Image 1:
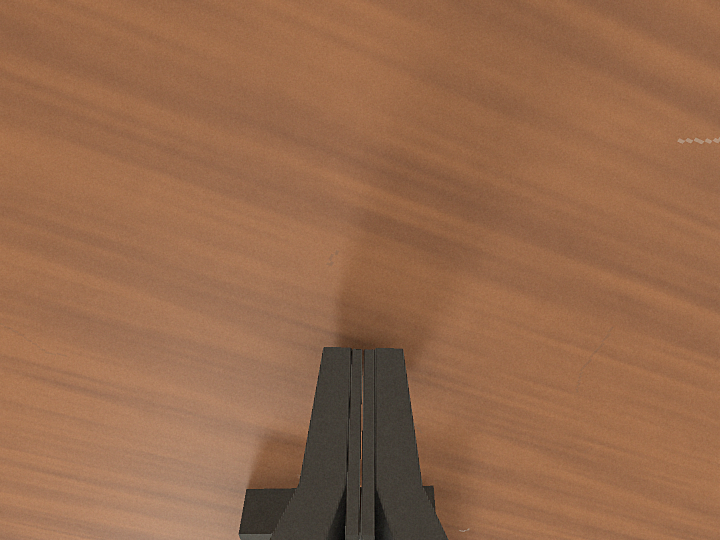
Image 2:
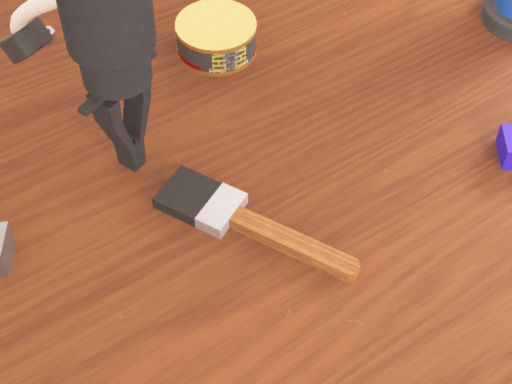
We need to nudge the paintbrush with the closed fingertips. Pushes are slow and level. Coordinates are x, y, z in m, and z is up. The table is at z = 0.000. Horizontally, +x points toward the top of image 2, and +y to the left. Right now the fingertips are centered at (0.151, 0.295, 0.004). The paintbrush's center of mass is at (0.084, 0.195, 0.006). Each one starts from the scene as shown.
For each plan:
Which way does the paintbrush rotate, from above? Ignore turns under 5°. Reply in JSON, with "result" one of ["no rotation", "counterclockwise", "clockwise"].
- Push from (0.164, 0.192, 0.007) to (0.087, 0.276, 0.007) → {"result": "counterclockwise"}
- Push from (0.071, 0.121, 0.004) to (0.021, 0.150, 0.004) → {"result": "clockwise"}
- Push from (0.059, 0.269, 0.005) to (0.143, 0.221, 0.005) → {"result": "clockwise"}
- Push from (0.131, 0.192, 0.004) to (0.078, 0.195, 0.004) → {"result": "no rotation"}
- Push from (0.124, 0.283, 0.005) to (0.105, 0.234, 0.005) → {"result": "no rotation"}
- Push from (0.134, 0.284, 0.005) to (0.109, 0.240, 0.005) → {"result": "no rotation"}
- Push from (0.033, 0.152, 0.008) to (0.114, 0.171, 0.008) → {"result": "counterclockwise"}
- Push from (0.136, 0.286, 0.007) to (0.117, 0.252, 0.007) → {"result": "no rotation"}
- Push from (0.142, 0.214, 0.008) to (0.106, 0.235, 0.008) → {"result": "counterclockwise"}
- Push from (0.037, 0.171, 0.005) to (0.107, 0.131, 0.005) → {"result": "counterclockwise"}
